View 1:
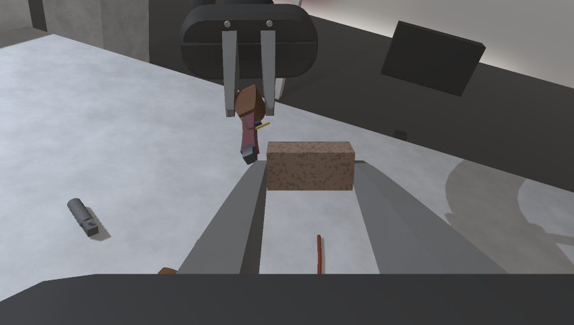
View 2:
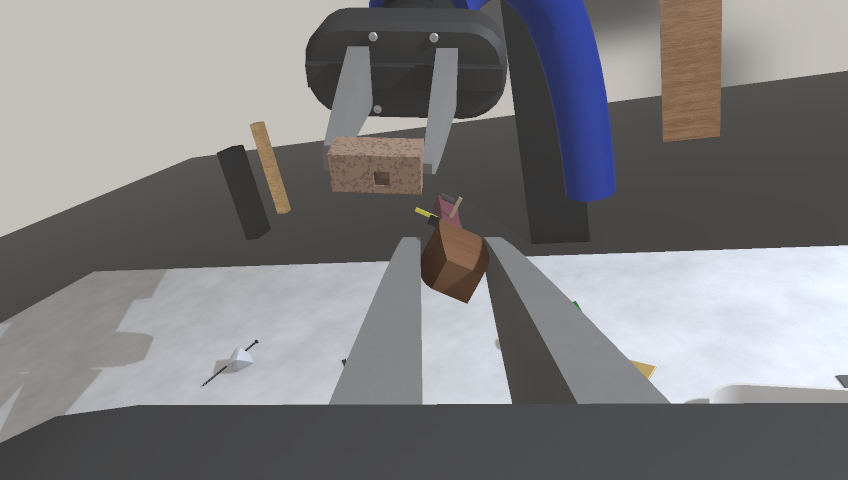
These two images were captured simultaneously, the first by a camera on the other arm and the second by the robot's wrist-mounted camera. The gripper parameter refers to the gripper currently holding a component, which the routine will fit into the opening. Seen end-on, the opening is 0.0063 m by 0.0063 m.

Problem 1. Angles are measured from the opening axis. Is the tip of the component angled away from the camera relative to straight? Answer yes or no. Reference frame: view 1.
yes
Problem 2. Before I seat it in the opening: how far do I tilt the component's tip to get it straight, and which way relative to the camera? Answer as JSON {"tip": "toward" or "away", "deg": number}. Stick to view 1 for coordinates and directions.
{"tip": "toward", "deg": 16}
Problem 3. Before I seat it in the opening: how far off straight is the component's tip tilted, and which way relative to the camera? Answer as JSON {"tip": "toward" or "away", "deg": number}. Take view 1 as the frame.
{"tip": "away", "deg": 16}
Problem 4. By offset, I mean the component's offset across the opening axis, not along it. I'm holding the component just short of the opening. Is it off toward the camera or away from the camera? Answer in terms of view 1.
It's off away from the camera.
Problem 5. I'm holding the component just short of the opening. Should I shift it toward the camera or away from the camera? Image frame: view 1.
I should shift it toward the camera.
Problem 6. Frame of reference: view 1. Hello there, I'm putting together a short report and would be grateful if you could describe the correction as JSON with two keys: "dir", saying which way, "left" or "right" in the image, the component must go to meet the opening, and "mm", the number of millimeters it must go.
{"dir": "right", "mm": 25.8}
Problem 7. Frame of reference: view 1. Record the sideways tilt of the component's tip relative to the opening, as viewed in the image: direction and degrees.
Right, 6°
